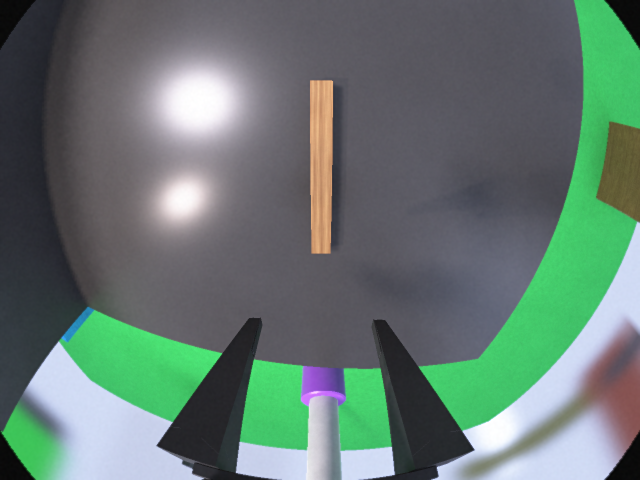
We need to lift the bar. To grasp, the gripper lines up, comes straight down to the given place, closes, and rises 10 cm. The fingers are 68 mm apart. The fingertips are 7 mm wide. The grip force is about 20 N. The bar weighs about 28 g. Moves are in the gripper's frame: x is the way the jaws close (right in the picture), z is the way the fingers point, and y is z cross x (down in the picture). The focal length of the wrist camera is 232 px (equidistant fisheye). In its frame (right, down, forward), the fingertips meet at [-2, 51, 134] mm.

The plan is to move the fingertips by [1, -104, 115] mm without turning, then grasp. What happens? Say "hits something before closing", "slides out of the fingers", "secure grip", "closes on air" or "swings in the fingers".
secure grip
